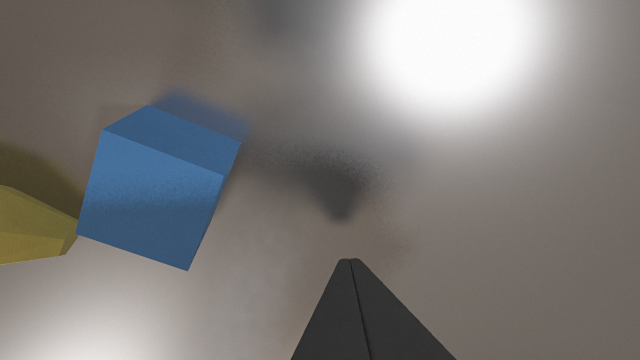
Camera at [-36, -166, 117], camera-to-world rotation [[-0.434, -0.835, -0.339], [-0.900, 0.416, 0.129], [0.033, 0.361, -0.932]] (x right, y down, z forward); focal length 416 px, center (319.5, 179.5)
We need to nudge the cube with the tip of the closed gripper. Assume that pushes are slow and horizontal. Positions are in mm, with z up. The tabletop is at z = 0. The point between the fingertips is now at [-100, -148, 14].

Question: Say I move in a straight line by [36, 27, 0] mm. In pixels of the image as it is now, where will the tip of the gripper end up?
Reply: [203, 200]

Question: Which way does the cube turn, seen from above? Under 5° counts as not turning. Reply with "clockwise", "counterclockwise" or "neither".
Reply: neither
